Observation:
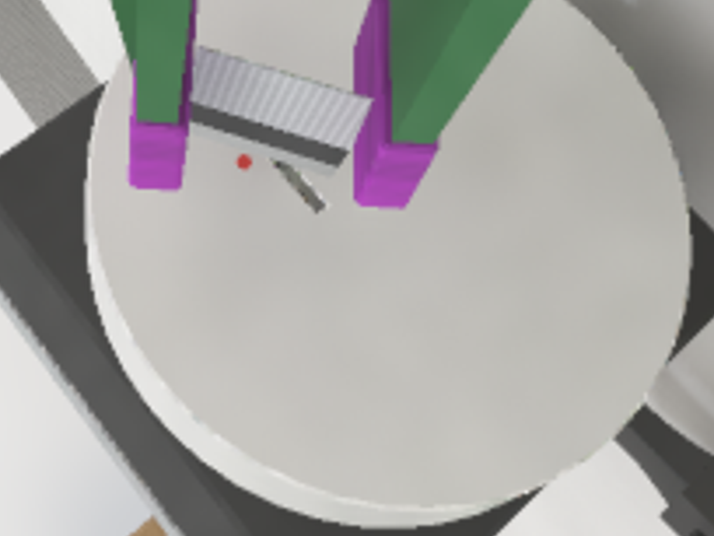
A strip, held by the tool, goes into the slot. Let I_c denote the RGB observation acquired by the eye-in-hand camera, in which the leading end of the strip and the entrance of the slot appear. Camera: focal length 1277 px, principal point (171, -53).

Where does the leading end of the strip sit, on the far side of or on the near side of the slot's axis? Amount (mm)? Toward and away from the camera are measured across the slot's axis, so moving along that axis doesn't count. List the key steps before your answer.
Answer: Leading end at (252, 151), slot at (266, 145)
Gap along the axis ≈ 7.2 mm
Pushed straight in, it lands at (245, 170)
Its miss has a component of 30.7 px to the near side
Scale that way ≈ 6.96 px/mm
Offset = 30.7 / 6.96 = 4.4 mm
Final answer: Near side, 4.4 mm

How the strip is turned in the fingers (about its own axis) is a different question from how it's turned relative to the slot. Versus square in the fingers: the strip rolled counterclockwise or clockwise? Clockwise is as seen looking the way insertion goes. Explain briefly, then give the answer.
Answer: Across its leading end, its midline runs from (176, 127) to (328, 175)
Square in the fingers, that would run from (173, 142) to (330, 159)
So it's rolled about 12° clockwise
Final answer: Clockwise

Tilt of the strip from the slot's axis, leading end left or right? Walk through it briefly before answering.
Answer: Leading end at (252, 151)
20 mm back along its center line: (281, 92)
If it were straight, that would be at (273, 87)
The difference has a component of 9.4 px right
At about 8.75 px/mm, that's 9.4 / 8.75 = 1.1 mm
Its rear end leans asin(1.1 / 20) = 3° that way, so its leading end points left
Final answer: Left

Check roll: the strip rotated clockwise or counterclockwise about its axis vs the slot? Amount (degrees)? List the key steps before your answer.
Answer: Across its leading end, its midline runs from (176, 127) to (328, 175)
Matched to the slot, that would run from (201, 91) to (304, 213)
So it's rolled about 35° counterclockwise
Final answer: Counterclockwise, 35 degrees
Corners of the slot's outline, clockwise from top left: (207, 88), (217, 80), (327, 205), (317, 213)
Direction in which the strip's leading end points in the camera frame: [-0.11, 0.47, 0.87]
